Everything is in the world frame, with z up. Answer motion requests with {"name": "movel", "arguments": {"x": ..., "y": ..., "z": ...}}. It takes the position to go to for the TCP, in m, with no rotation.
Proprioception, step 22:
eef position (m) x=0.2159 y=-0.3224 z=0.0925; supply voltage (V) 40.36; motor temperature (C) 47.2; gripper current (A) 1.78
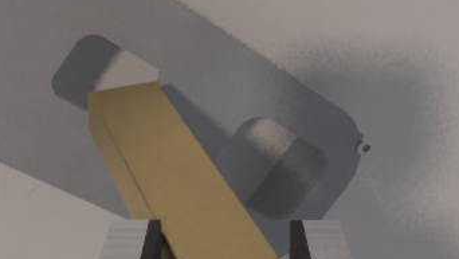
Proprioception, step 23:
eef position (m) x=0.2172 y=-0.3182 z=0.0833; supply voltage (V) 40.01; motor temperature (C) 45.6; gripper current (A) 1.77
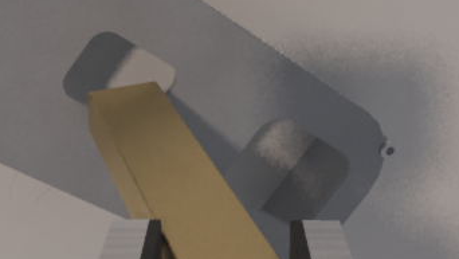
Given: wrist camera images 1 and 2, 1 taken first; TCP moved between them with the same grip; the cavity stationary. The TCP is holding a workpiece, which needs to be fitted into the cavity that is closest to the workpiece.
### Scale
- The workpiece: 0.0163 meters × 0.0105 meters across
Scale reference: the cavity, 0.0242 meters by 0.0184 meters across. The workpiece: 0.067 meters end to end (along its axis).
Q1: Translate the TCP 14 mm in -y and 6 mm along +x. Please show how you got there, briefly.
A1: Now at x=0.2172 y=-0.3182 z=0.0833
Move by x=0.0060 y=-0.0140 z=0.0000
x: 0.2172 + 0.0060 = 0.2232
y: -0.3182 - 0.0140 = -0.3322
z: 0.0833 + 0.0000 = 0.0833
So: {"name": "movel", "arguments": {"x": 0.2232, "y": -0.3322, "z": 0.0833}}
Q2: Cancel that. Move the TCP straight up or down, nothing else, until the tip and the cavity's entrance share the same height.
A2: {"name": "movel", "arguments": {"x": 0.2172, "y": -0.3182, "z": 0.0807}}
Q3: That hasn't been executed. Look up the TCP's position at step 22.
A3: x=0.2159 y=-0.3224 z=0.0925
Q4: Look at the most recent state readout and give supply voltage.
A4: 40.01 V
